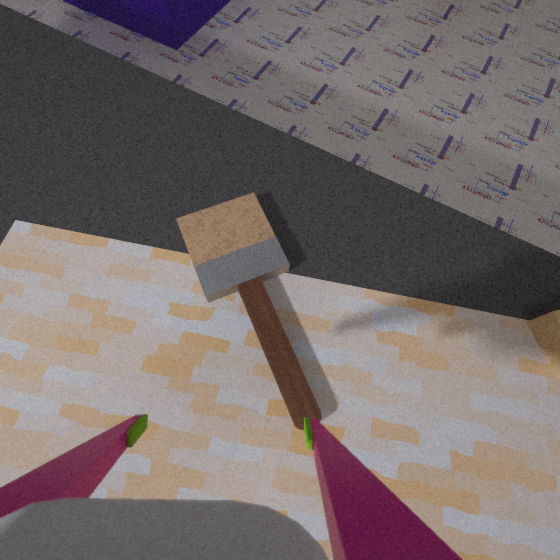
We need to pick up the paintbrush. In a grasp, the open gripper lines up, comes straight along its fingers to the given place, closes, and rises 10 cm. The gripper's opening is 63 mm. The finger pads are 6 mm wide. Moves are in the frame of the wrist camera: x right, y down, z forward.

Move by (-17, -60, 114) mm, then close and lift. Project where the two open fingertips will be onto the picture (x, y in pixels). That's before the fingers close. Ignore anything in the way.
(185, 275) and (270, 277)

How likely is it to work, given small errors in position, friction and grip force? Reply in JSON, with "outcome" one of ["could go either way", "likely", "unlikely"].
{"outcome": "could go either way"}
